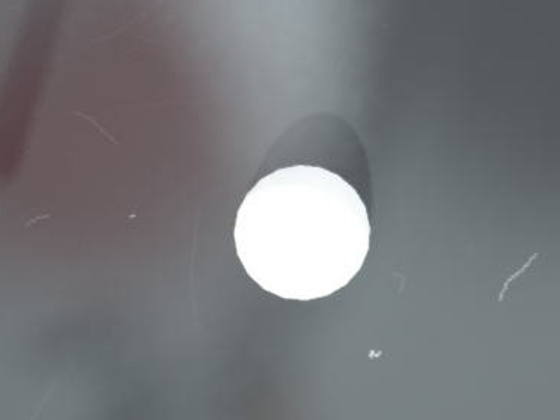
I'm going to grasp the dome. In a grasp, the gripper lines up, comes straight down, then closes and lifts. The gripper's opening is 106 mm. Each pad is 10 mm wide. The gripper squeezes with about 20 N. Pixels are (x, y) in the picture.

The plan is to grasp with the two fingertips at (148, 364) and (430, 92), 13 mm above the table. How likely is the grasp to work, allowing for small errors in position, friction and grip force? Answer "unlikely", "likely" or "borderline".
unlikely
